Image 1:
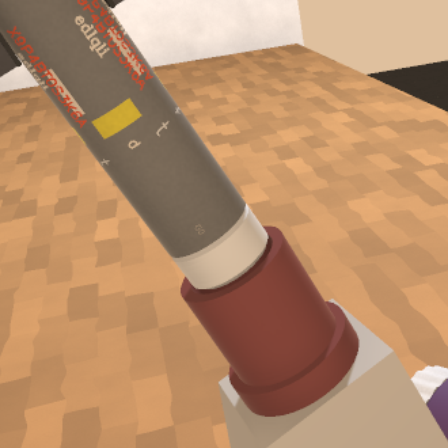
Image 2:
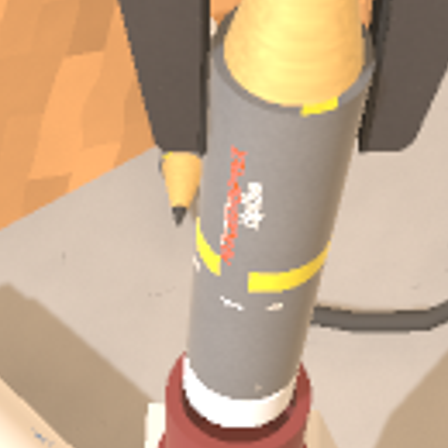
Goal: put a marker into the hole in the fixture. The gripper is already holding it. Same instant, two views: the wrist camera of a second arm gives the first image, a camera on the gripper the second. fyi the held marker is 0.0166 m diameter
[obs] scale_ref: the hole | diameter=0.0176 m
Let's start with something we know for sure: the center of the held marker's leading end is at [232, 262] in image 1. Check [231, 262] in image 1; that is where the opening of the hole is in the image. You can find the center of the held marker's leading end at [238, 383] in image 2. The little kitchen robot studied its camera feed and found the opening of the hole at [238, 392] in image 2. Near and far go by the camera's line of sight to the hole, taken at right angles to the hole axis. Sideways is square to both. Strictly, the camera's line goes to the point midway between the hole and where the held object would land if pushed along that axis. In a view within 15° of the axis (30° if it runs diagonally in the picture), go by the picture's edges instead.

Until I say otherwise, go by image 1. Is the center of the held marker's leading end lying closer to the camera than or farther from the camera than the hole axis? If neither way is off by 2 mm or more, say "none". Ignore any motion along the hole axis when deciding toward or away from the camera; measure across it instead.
none
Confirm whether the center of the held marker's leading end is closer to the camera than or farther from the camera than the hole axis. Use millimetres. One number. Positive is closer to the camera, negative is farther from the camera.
1.3
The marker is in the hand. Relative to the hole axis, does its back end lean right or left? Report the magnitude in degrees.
2 deg left
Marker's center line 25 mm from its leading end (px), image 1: [154, 155]
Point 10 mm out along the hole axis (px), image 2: [242, 353]
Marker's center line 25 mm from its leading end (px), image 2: [255, 279]
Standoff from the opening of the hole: 0.5 mm
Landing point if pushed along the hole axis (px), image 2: [238, 385]
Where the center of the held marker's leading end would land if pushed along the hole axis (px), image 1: [233, 264]
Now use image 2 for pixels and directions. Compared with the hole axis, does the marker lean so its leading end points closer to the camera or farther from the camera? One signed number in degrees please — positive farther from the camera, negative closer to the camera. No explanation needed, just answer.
1
